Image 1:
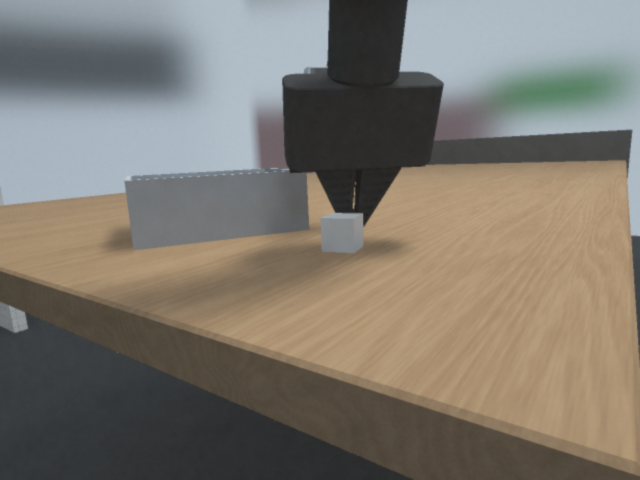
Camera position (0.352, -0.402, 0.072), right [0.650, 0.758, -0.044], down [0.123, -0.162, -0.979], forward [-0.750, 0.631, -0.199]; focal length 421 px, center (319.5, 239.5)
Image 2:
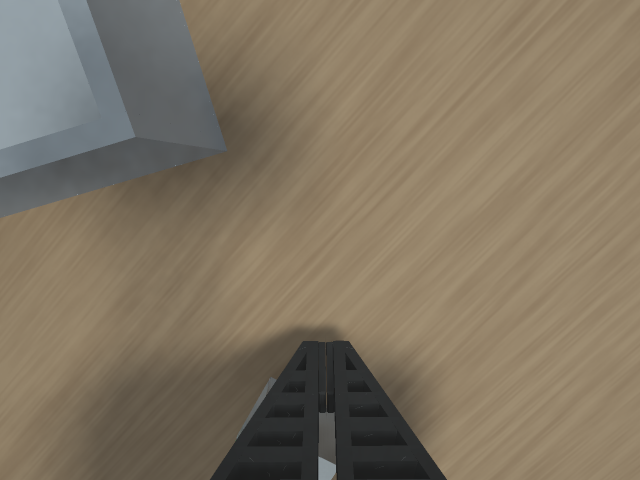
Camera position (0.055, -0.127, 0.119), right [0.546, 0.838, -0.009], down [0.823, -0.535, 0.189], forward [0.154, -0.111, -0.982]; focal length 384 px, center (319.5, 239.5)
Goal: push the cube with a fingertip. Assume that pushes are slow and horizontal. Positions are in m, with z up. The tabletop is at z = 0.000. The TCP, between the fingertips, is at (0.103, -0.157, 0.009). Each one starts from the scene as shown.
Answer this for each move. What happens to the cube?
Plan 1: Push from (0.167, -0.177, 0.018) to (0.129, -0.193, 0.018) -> It slides, and turns clockwise by about 40° (seen from above).
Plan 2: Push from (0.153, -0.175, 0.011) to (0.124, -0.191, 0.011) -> It slides, and turns clockwise by about 60° (seen from above).
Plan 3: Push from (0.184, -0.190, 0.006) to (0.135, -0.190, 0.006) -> It slides, and turns clockwise by about 10° (seen from above).
